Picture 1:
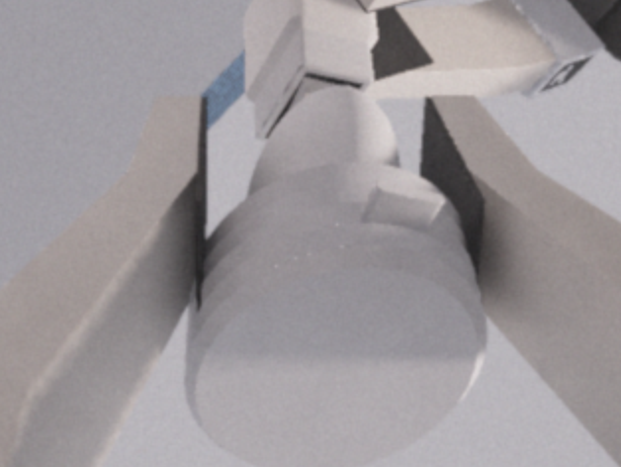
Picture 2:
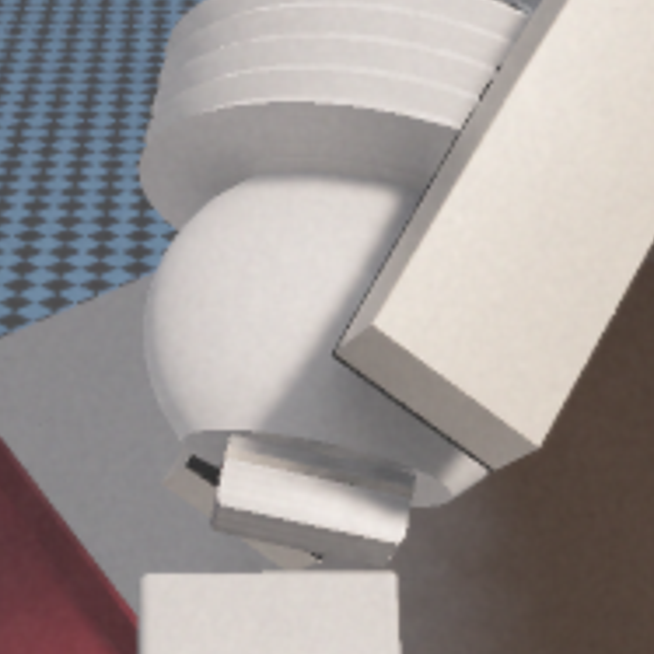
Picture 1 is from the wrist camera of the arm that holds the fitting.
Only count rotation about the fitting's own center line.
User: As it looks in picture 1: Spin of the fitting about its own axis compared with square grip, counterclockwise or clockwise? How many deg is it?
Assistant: clockwise, 17 degrees
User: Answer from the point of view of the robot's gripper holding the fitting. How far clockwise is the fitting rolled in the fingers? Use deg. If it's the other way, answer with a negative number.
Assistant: 17
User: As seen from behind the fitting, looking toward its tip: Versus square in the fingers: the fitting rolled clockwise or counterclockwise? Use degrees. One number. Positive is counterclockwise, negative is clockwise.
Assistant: -17
